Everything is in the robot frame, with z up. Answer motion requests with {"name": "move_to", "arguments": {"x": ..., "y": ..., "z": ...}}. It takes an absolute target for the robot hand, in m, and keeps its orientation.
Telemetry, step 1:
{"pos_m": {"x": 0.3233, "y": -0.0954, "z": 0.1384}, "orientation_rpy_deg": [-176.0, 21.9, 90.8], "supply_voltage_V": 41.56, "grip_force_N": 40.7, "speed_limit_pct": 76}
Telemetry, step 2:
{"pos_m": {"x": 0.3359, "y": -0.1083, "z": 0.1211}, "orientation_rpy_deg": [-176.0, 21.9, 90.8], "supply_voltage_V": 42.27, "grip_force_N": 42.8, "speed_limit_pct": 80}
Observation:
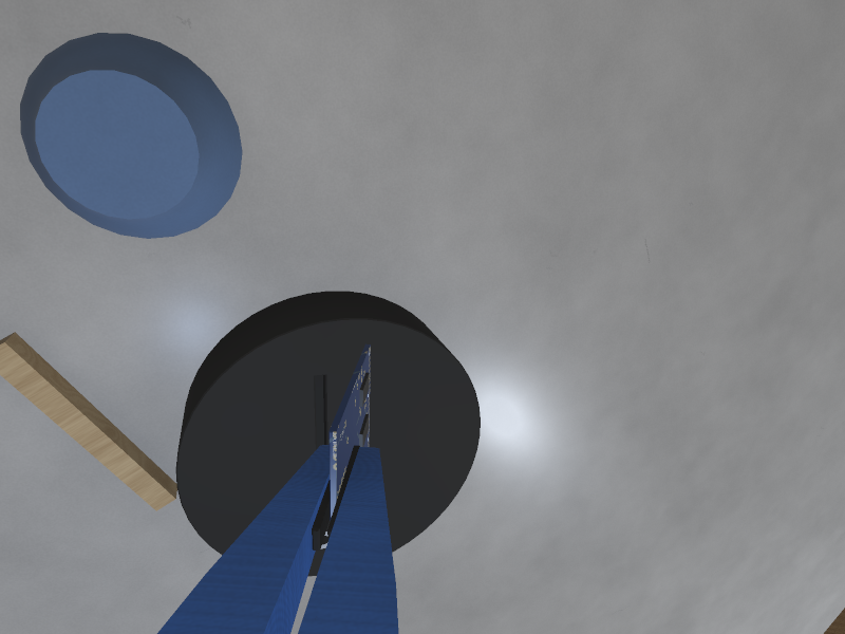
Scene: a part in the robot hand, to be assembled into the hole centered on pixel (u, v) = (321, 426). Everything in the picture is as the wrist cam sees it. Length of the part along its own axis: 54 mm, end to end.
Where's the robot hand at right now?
{"x": 0.3359, "y": -0.1083, "z": 0.1211}

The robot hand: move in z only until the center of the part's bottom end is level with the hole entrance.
{"name": "move_to", "arguments": {"x": 0.3359, "y": -0.1083, "z": 0.0969}}

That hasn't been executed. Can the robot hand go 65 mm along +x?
{"name": "move_to", "arguments": {"x": 0.4009, "y": -0.1083, "z": 0.1211}}
